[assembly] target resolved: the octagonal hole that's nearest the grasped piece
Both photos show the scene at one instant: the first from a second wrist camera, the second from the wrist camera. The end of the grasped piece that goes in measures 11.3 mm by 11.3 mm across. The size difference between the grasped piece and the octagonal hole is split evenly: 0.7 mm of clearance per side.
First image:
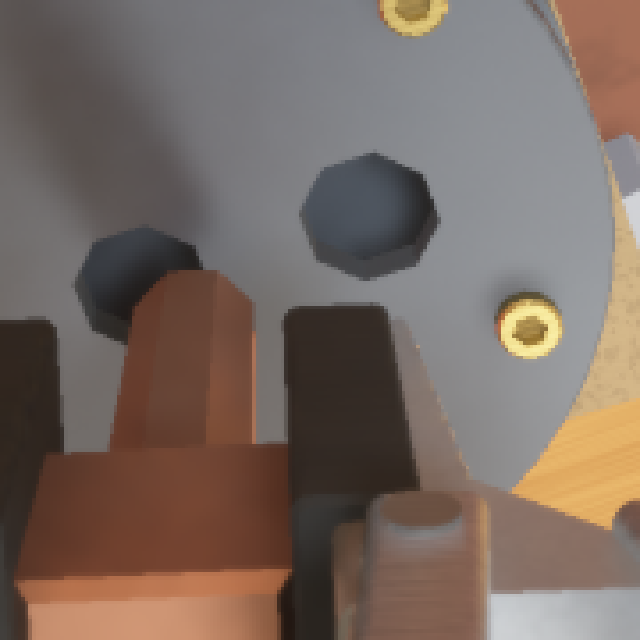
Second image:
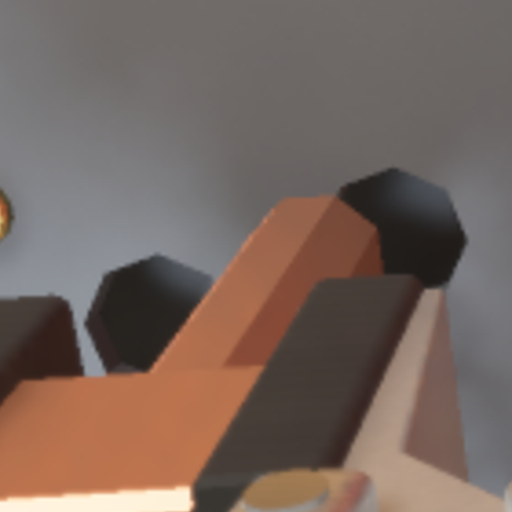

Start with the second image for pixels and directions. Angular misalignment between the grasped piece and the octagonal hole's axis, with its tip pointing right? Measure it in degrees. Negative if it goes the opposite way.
1
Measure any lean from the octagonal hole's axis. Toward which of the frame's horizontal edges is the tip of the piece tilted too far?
Toward the top edge
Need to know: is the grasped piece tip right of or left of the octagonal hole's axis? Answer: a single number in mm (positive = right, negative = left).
-5.5
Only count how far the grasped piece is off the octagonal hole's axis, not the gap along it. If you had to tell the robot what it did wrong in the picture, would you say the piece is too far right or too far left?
I'd say it's too far left.
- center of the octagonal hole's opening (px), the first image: (143,288)
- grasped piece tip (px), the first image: (195,328)
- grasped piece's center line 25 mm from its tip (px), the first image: (184,445)
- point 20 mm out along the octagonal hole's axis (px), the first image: (125,404)
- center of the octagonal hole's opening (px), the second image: (393,238)
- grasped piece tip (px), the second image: (317,255)
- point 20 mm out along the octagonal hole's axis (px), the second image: (351,285)
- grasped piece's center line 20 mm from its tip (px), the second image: (261,344)
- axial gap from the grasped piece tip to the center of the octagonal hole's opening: 7.3 mm
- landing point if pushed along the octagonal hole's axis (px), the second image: (334,239)
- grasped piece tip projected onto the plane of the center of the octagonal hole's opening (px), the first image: (199,289)
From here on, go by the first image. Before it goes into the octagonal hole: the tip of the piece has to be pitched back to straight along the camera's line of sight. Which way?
Toward the lens
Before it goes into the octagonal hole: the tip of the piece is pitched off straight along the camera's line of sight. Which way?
Away from the lens
